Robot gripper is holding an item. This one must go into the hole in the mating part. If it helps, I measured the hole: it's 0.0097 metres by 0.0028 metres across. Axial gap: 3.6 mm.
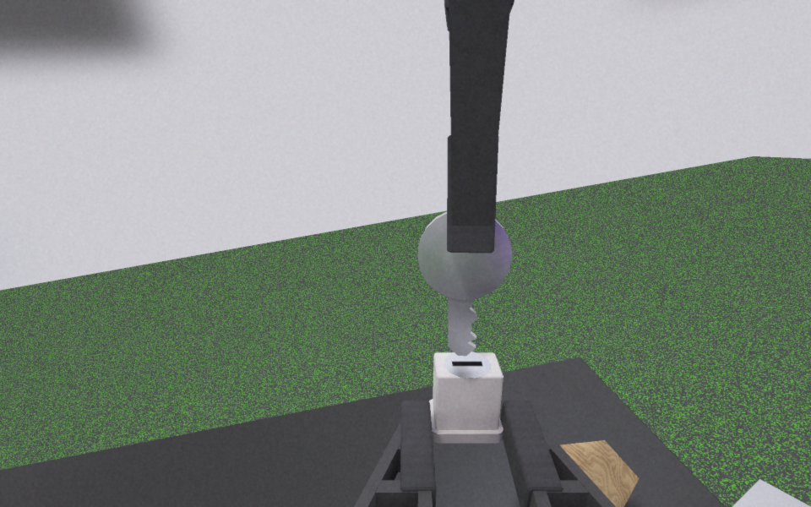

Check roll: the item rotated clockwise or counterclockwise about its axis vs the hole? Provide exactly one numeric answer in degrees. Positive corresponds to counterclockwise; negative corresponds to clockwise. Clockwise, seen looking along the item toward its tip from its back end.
-7
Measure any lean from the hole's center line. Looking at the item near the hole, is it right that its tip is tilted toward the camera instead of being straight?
Yes
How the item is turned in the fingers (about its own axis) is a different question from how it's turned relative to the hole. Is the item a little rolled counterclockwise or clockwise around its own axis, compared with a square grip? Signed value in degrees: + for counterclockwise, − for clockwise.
0
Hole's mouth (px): (467, 363)
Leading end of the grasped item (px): (462, 354)
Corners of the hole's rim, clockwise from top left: (451, 361), (481, 361), (483, 366), (452, 366)
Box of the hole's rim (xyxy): [451, 361, 483, 366]
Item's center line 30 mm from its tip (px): (463, 264)
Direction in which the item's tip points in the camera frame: [0.02, 0.96, 0.27]
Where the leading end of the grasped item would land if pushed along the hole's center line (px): (461, 363)
